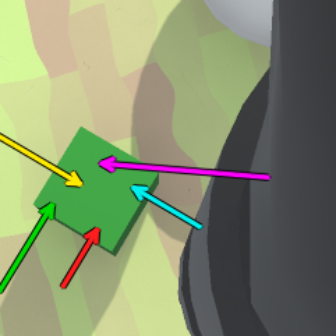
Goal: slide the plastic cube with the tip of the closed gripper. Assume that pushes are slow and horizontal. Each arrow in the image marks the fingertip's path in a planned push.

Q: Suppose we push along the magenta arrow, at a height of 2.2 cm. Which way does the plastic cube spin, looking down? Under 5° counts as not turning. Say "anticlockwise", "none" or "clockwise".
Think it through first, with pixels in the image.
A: The push goes from (267, 177) to (101, 163).
In the image, it goes mostly left.
The center of mass is at (98, 193).
The push's line passes above the center of mass.
Pushing left, above the center of mass, turns it counterclockwise.
Answer: anticlockwise
